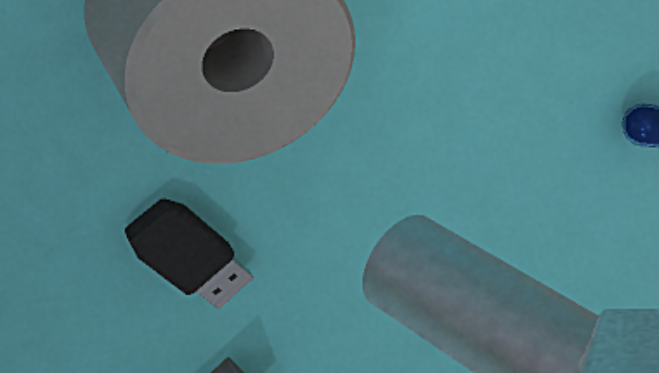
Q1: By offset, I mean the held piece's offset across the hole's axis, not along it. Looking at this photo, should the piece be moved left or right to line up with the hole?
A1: It should be moved right.

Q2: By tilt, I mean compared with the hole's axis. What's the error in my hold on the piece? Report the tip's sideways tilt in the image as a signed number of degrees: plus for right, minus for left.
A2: -15°

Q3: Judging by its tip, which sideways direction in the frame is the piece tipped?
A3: Left
